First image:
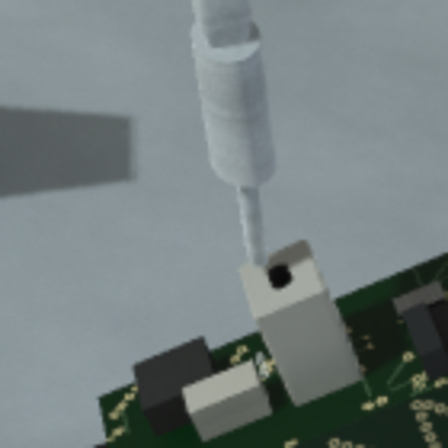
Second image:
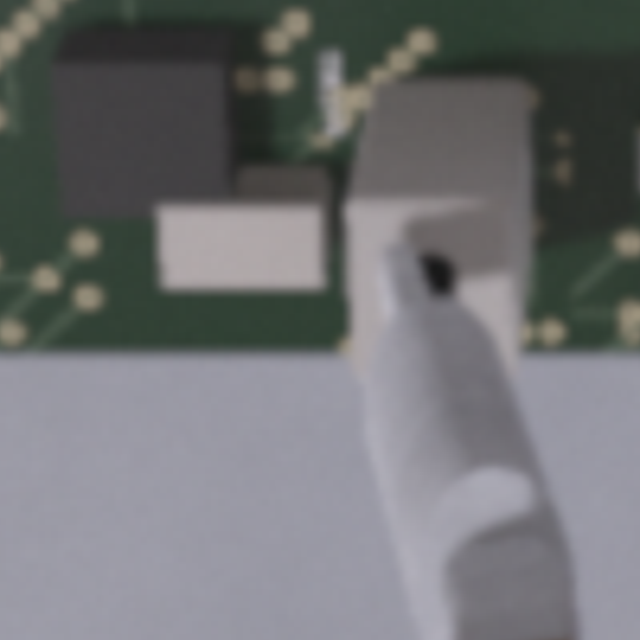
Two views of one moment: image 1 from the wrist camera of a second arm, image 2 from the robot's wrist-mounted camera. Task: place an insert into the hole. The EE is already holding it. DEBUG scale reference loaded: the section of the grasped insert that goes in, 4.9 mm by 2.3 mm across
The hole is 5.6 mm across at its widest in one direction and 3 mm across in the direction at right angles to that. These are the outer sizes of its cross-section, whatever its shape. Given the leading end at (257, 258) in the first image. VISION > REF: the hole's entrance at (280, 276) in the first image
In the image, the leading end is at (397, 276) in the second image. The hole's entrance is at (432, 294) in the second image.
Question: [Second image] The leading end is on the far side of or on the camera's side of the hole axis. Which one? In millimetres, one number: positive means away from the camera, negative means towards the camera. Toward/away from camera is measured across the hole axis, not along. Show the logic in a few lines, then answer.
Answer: The second image: leading end at (397, 276), hole at (432, 294)
The first image: leading end at (257, 258), hole at (280, 276)
Let g be the gap along the axis, d the offset away from the second image's camera, and s the offset to the right in the second image
s ≈ -2.3 mm
In the second image it looks -0.7 mm out along the axis: 0.5 g + 0.86 d + 0.01 s = -0.7
In the first image it looks 3.4 mm out along the axis: 0.83 g - 0.55 d - 0.13 s = 3.4
Solving: g = 2.3 mm, d = -2.1 mm
Answer: -2.1

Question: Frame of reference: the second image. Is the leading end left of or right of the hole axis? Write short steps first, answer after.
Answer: Leading end at (397, 276), hole at (432, 294)
Gap along the axis ≈ 2.3 mm
Pushed straight in, it lands at (400, 257)
Its miss has a component of 37.7 px left
Scale that way ≈ 16.65 px/mm
Offset = 37.7 / 16.65 = 2.3 mm
Answer: Left

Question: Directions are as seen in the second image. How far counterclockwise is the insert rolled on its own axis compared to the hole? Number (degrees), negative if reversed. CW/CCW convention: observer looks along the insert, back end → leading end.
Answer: 3

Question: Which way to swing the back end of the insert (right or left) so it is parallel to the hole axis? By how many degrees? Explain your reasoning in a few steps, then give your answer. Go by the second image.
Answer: Leading end at (397, 276)
30 mm back along its center line: (485, 558)
If it were straight, that would be at (345, 570)
The difference has a component of 136.0 px right
At about 19.6 px/mm, that's 136.0 / 19.6 = 6.9 mm
Its back end leans asin(6.9 / 30) = 13° that way, so its leading end points left
Answer: Left, 13°

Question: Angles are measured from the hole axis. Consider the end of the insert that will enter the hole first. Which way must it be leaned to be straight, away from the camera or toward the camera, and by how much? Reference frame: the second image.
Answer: Toward the camera, 3°

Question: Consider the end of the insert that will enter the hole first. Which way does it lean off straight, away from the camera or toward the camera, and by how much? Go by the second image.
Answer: Away from the camera, 3°
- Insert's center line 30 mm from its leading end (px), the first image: (228, 55)
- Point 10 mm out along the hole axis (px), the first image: (253, 217)
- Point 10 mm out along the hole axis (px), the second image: (419, 381)
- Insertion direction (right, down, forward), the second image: [0.00, -0.35, 0.94]
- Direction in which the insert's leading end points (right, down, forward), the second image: [-0.24, -0.34, 0.91]
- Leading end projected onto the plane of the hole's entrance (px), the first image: (263, 271)

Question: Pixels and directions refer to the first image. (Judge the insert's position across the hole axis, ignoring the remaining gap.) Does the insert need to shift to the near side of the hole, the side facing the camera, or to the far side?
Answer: near
